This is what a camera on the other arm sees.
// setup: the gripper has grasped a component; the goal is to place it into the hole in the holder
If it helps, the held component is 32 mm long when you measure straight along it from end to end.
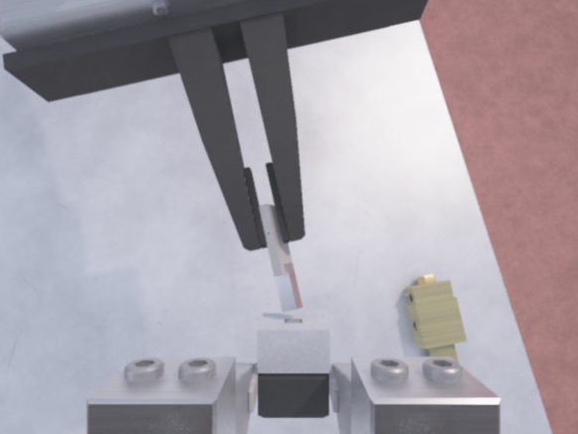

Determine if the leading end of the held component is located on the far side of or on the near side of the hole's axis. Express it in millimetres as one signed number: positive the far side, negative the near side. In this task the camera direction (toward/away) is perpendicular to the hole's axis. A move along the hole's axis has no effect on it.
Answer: 2

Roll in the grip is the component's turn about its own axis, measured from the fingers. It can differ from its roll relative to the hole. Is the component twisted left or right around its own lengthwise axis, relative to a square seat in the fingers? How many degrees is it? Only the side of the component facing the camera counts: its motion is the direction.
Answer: Hard to tell from this view: probably between 36° left and 6° left. A closer look or another angle would help.

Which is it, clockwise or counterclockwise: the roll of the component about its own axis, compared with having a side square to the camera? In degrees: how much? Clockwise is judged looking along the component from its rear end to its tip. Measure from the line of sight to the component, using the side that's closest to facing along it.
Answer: Unclear from this view: somewhere between 46° clockwise and 16° clockwise. A closer look or another angle would help.

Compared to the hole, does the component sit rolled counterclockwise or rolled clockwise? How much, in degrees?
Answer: Unclear from this view: probably between 41° clockwise and 12° clockwise. A closer look or another angle would help.

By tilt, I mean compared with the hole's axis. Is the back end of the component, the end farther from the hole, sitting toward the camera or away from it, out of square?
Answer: Away from it

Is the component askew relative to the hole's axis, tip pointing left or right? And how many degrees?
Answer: Right, 13°

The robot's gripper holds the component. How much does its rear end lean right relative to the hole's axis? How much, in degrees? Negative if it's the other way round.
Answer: -13
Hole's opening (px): [293, 320]
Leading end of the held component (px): [292, 309]
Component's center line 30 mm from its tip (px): [270, 211]
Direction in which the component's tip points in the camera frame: [0.22, 0.96, -0.17]
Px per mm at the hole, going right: 3.5
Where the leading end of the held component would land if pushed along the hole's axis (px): [292, 319]
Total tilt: 17°
